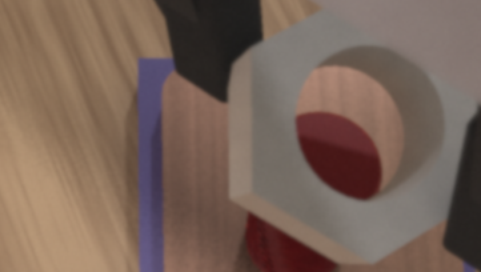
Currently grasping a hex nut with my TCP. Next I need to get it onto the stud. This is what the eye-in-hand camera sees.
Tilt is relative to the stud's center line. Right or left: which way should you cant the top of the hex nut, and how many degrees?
Left, 12.2 degrees
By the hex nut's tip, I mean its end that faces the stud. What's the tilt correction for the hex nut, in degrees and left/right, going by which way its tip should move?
12.2° right
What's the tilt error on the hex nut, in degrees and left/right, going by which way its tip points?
12.2° left
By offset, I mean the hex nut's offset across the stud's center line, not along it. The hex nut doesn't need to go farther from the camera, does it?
No, it doesn't.
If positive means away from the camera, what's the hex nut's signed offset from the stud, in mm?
+0.9 mm
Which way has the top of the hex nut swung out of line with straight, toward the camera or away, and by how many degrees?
Toward the camera, 10.4°
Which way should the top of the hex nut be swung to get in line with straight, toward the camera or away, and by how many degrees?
Away from the camera, 10.4°
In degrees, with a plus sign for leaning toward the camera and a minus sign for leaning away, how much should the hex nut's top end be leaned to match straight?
-10.4°
